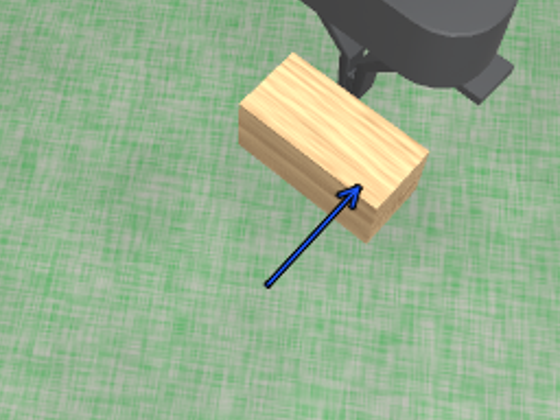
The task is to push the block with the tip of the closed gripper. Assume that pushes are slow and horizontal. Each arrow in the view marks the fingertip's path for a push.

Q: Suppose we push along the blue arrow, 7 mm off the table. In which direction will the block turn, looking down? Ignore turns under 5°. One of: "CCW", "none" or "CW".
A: CCW
